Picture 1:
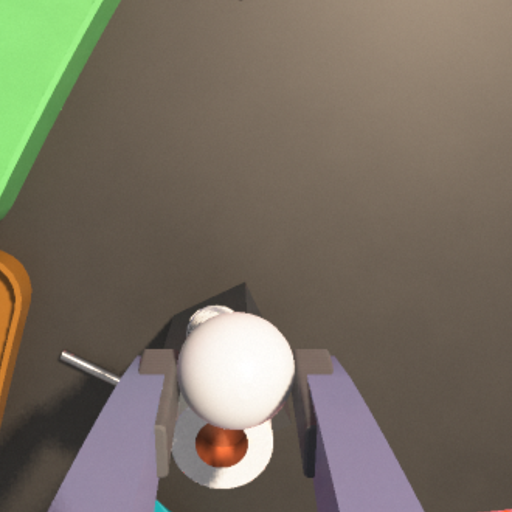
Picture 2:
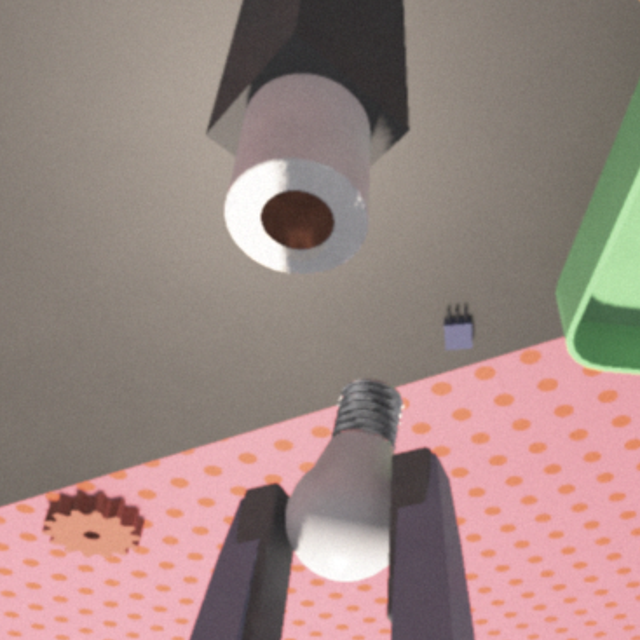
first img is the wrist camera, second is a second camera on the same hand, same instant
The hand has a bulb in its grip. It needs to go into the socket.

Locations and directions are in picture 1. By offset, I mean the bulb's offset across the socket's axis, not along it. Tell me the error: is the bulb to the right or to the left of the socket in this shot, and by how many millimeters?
To the left, 3.5 millimeters
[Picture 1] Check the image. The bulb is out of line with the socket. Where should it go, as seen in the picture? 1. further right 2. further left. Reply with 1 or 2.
1
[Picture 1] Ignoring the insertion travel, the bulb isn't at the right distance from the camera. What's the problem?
It's too close to the camera.
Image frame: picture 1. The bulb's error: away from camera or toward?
Toward the camera.
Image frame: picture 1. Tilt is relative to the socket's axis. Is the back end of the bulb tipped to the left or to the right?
right
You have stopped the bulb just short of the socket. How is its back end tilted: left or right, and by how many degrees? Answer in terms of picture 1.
Right, 10°
